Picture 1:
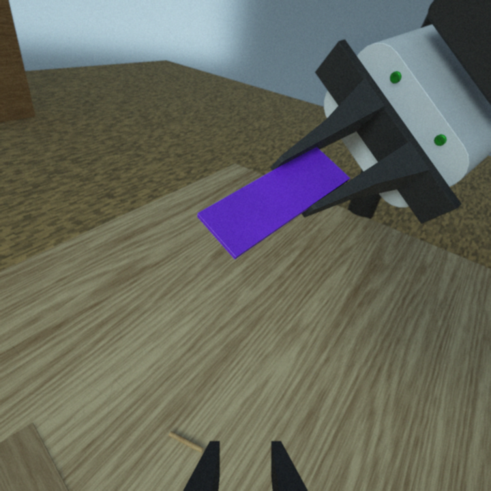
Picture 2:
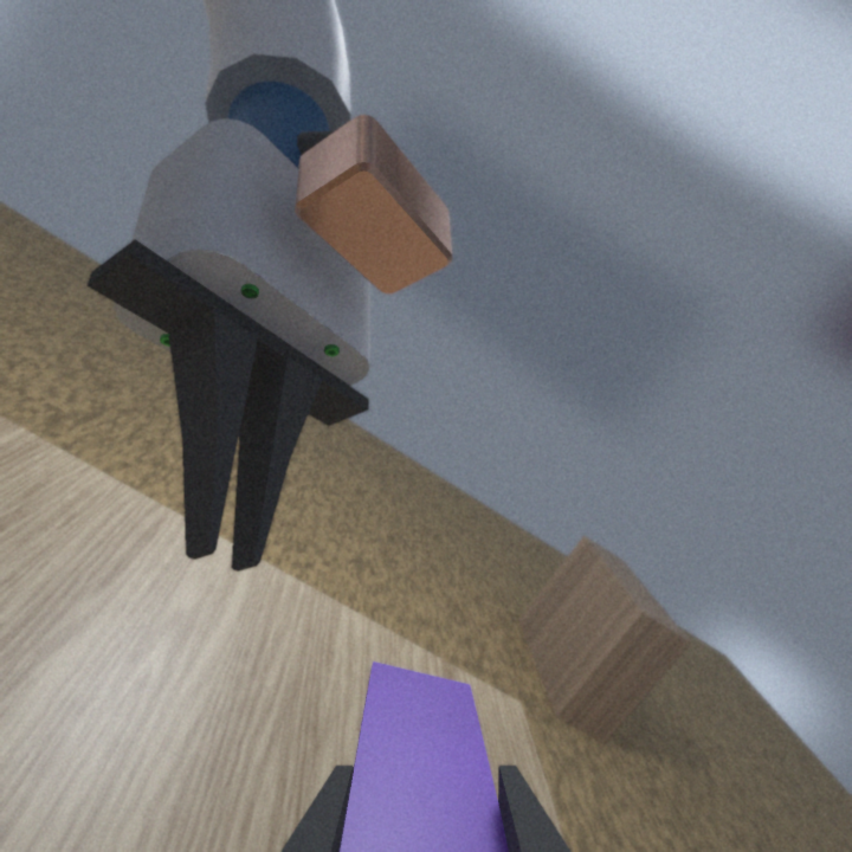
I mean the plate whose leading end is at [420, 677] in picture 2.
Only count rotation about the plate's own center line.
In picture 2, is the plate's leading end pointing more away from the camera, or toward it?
away

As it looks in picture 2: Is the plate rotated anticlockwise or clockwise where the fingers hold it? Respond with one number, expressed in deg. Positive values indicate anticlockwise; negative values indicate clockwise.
-14

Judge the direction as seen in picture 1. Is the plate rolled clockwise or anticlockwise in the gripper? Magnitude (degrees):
14 deg anticlockwise
